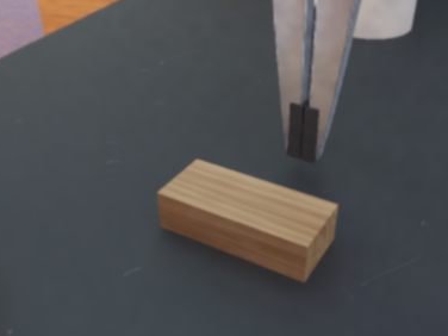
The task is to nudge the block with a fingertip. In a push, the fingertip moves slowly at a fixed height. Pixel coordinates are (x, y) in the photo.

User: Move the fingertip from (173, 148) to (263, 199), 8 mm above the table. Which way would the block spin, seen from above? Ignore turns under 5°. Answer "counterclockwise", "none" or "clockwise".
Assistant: none
